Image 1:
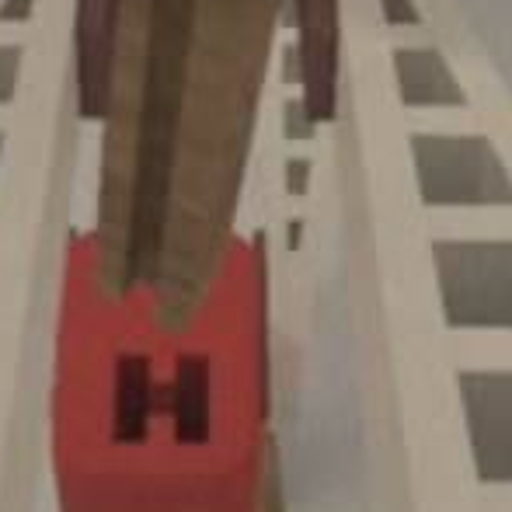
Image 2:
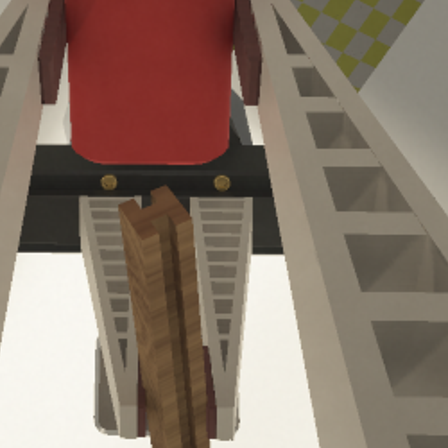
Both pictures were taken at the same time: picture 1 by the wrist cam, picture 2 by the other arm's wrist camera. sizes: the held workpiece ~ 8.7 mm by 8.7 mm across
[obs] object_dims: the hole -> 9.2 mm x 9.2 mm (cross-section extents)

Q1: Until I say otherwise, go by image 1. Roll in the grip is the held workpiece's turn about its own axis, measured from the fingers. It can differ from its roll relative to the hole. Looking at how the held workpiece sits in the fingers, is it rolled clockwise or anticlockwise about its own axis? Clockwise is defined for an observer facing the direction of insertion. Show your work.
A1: Across its tip, its midline runs from (116,250) to (204,296)
Square in the fingers, that would run from (110,270) to (209,275)
So it's rolled about 27° clockwise
Answer: clockwise
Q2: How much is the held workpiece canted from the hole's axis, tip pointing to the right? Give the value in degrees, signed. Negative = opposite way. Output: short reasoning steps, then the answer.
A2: Tip at (159,273)
30 mm back along its center line: (185,93)
If it were straight, that would be at (152,52)
The difference has a component of 30.8 px to the right
At about 13.66 px/mm, that's 30.8 / 13.66 = 2.3 mm
Its tail end leans asin(2.3 / 30) = 4° that way, so its tip points to the left
Answer: -4
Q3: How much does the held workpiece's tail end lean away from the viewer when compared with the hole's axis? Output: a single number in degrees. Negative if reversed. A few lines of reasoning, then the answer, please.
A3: If it were straight, the held workpiece would be seen about 32° from end-on
It's seen about 25° from end-on
Its tail end leans 32 - 25 = 7° toward the viewer, so its tip points away from the viewer
Answer: -7
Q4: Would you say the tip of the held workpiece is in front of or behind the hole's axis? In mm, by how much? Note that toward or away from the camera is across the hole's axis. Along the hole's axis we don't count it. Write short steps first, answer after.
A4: Image 1: tip at (159,273), hole at (161,397)
Image 2: tip at (154,211), hole at (153,88)
Let g be the gap along the axis, d the offset away from image 1's camera, and s the offset to the right in image 1
s ≈ 0.3 mm
In image 1 it looks 10.4 mm out along the axis: 0.47 g + 0.88 d = 10.4
In image 2 it looks 19.1 mm out along the axis: 0.87 g + 0.48 d + 0.02 s = 19.1
Solving: g = 21.9 mm, d = 0.1 mm
Answer: 0.1 mm behind
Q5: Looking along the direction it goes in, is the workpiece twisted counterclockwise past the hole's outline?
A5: No.
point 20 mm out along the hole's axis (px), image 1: (157,286)
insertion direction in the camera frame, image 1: [0.01, 0.71, 0.71]
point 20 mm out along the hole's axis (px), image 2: (153,201)
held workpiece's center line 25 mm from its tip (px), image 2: (166,319)
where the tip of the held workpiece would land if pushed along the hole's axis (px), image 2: (154,89)
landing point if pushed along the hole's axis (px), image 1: (163,394)
